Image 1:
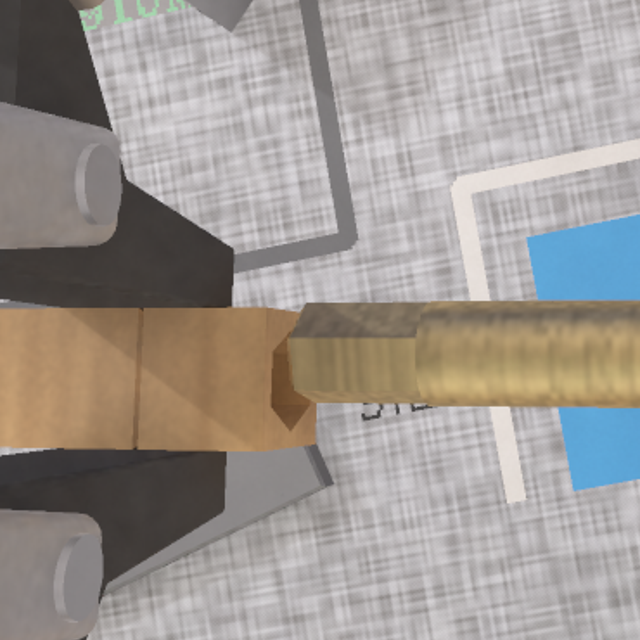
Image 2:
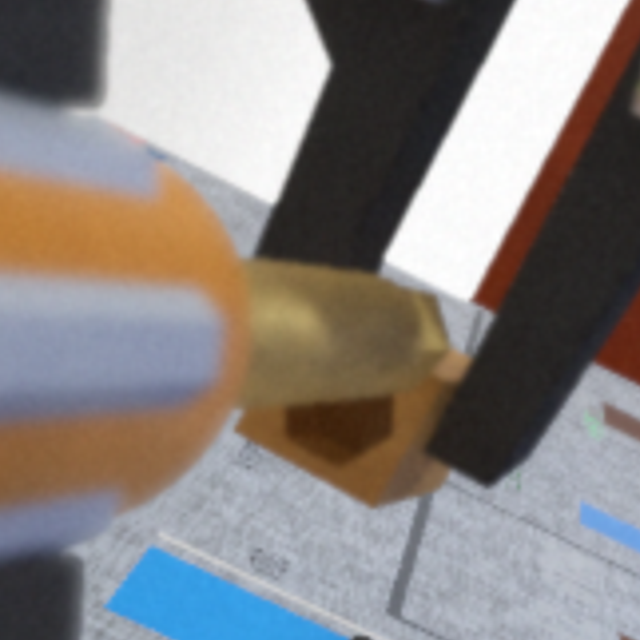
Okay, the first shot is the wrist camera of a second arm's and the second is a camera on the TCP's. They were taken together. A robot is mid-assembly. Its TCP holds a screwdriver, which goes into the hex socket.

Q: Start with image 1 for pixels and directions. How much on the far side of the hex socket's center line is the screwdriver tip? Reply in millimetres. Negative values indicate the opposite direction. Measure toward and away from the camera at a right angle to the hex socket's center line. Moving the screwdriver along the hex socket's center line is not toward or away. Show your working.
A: Image 1: tip at [305, 353], hex socket at [292, 379]
Image 2: tip at [397, 336], hex socket at [338, 405]
Let g be the gap along the axis, d the offset away from image 1's camera, and s the offset downward in image 1
s ≈ -2.1 mm
In image 1 it looks 0.9 mm out along the axis: 0.91 g + 0.42 d + 0.01 s = 0.9
In image 2 it looks -4.2 mm across the axis (down is positive): 0.83 d - 0.55 s = -4.2
Solving: g = 4.0 mm, d = -6.5 mm
Final answer: -6.5

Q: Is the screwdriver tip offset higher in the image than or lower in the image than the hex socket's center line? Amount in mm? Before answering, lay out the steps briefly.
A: Tip at [305, 353], hex socket at [292, 379]
Gap along the axis ≈ 4.0 mm
Pushed straight in, it lands at [256, 353]
Its miss has a component of 25.9 px up in the image
Scale that way ≈ 12.63 px/mm
Offset = 25.9 / 12.63 = 2.1 mm
Final answer: 2.1 mm higher

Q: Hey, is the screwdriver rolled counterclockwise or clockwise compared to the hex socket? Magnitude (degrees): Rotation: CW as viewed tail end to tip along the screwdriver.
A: 16 degrees counterclockwise
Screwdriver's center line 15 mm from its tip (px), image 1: [497, 353]
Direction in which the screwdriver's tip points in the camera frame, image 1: [-0.99, 0.01, 0.15]
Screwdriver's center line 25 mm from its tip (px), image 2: [303, 334]
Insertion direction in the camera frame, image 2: [0.00, 0.09, 1.00]
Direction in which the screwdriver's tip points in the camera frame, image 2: [0.00, 0.09, 1.00]
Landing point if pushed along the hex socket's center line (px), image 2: [409, 336]

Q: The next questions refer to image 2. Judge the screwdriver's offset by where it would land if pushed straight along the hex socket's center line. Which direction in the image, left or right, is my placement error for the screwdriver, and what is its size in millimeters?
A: Right, 4.8 mm

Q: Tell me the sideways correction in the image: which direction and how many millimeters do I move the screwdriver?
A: Left, 4.8 mm
